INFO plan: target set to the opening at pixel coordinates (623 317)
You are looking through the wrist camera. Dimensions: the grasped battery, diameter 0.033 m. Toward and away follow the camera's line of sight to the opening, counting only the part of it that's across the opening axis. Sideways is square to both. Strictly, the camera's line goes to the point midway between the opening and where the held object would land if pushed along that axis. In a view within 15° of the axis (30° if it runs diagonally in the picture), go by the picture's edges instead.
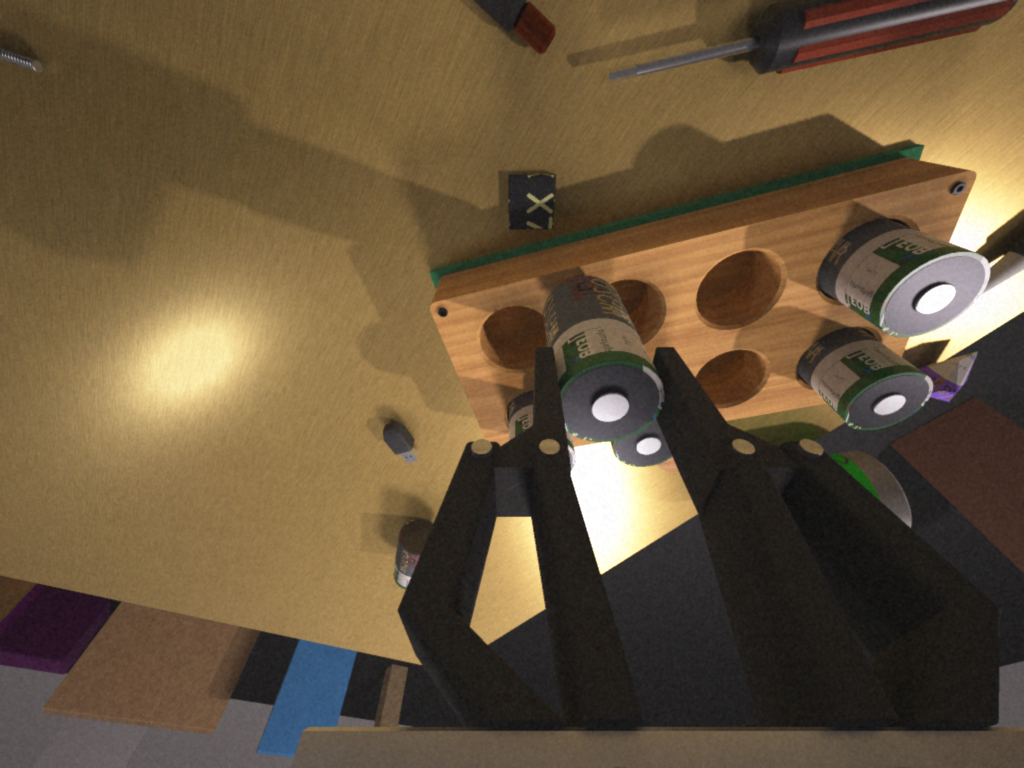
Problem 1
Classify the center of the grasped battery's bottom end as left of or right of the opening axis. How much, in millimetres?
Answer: 15.7 mm left
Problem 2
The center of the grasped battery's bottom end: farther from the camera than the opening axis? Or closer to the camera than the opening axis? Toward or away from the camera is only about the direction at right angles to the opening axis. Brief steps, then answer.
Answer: Leading end at (581, 312), opening at (623, 317)
Gap along the axis ≈ 9.5 mm
Pushed straight in, it lands at (578, 302)
Its miss has a component of 31.4 px closer to the camera
Scale that way ≈ 1.93 px/mm
Offset = 31.4 / 1.93 = 16.3 mm
So: Closer
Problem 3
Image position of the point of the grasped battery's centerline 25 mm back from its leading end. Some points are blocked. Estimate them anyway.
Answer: (590, 342)
